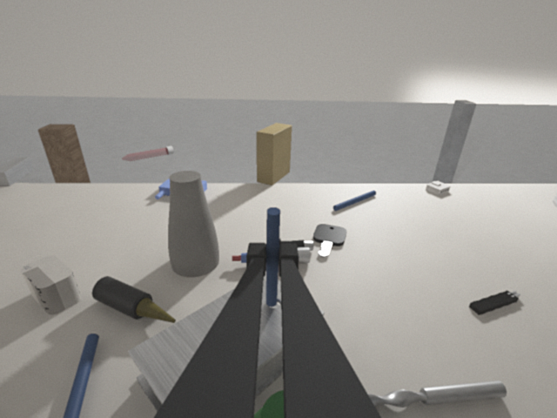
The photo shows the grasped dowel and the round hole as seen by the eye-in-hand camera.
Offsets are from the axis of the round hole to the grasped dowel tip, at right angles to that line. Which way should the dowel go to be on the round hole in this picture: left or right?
right
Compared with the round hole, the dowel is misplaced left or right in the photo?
Left
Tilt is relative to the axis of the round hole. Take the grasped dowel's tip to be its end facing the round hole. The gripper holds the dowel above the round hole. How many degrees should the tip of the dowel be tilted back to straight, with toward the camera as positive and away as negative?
+6°
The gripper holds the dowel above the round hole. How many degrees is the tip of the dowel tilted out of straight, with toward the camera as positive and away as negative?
-6°
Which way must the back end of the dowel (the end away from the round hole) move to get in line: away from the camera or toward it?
Away from the camera
